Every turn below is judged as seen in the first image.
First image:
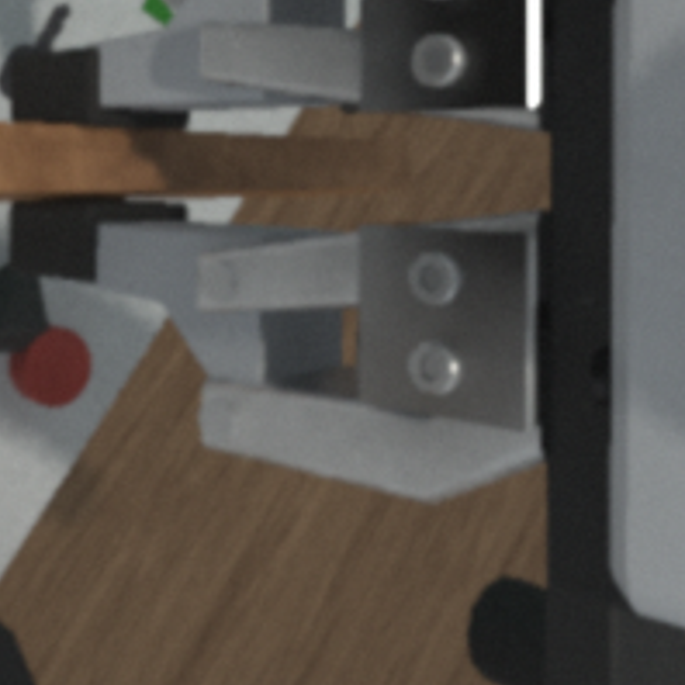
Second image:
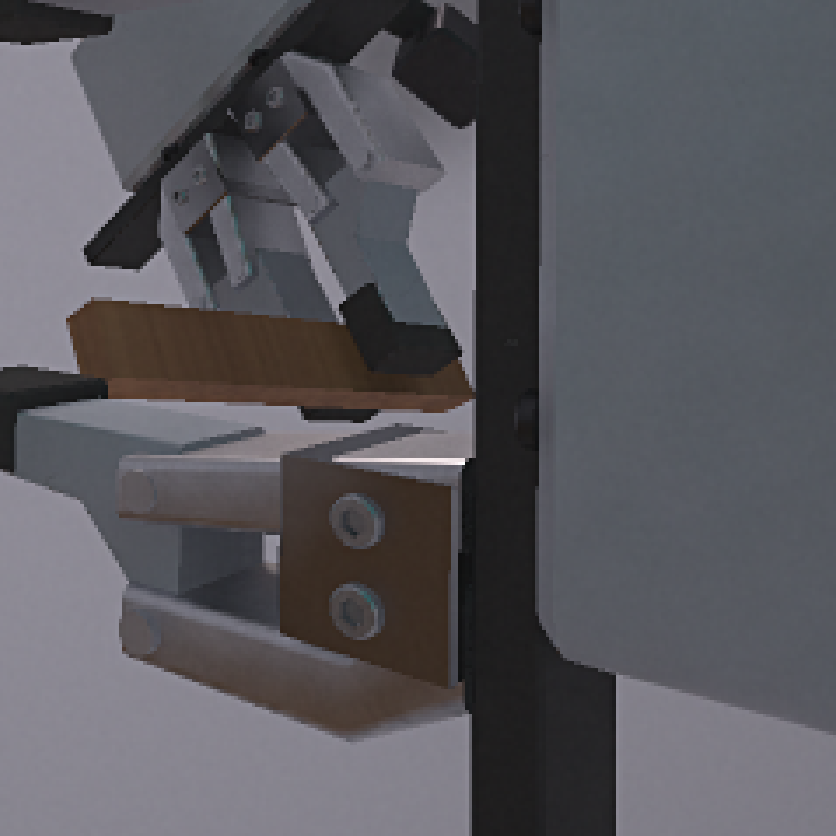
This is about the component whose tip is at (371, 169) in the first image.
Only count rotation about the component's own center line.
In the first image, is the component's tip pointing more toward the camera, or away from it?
away

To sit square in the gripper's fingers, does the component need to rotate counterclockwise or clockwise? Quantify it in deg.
clockwise, 6.8°
